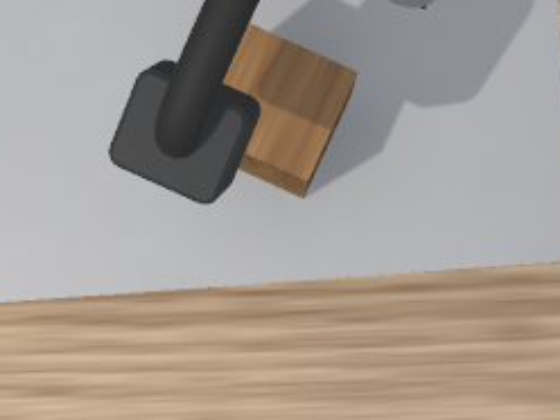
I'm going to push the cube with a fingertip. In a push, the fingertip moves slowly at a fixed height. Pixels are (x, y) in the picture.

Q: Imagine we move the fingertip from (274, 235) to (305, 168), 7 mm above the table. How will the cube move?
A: It slides, and turns counterclockwise by about 15° (seen from above).

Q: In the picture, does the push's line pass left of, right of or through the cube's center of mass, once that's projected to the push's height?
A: Right of it

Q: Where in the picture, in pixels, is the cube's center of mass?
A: (276, 112)

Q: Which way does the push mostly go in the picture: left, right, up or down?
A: up
